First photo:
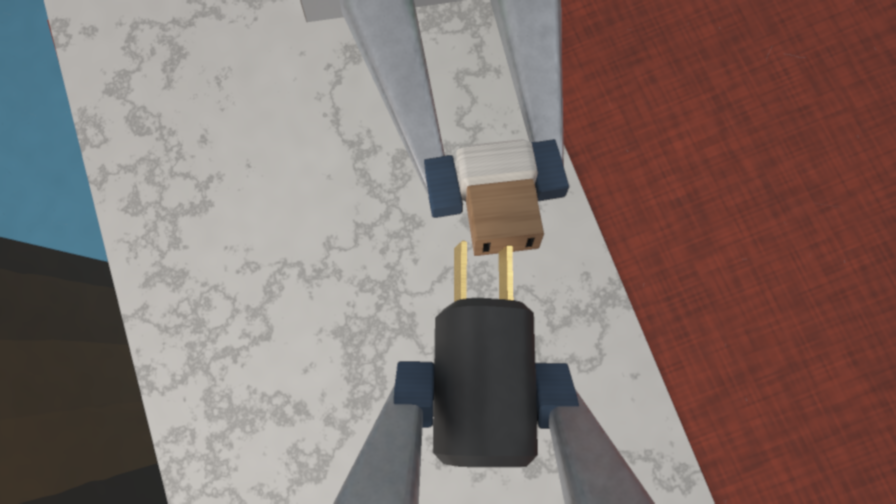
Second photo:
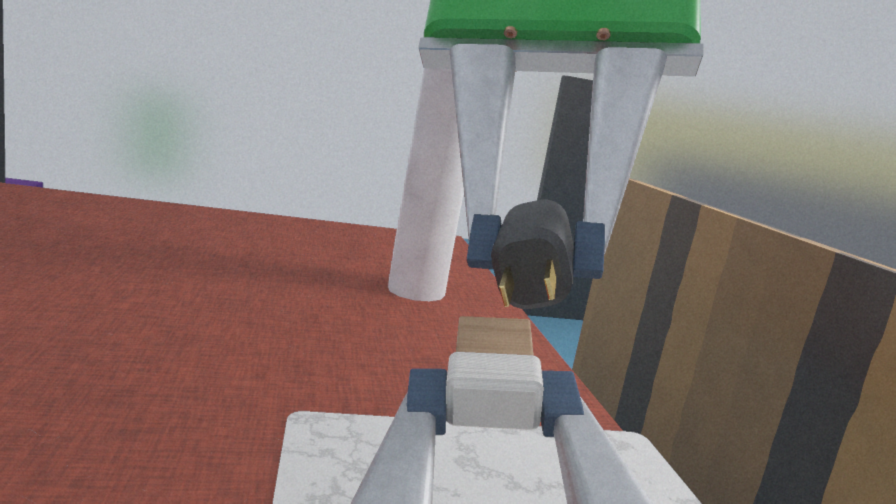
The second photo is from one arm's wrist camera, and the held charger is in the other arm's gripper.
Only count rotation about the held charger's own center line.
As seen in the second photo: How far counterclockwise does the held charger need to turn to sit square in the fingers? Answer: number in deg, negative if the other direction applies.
-16
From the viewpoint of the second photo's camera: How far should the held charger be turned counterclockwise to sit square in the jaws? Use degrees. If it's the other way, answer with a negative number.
-16
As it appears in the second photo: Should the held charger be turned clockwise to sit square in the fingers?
Yes
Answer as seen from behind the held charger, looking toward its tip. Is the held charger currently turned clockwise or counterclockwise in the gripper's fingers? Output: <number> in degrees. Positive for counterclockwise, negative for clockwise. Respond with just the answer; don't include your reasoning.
-16
